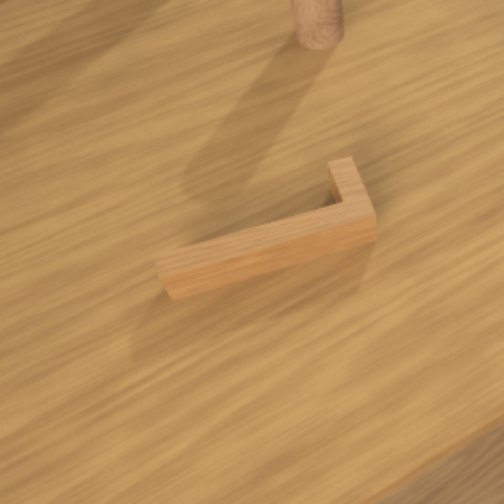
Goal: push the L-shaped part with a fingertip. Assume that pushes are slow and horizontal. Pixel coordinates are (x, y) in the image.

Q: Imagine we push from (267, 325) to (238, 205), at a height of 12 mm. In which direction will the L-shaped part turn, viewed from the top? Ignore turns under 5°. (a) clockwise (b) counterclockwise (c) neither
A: a
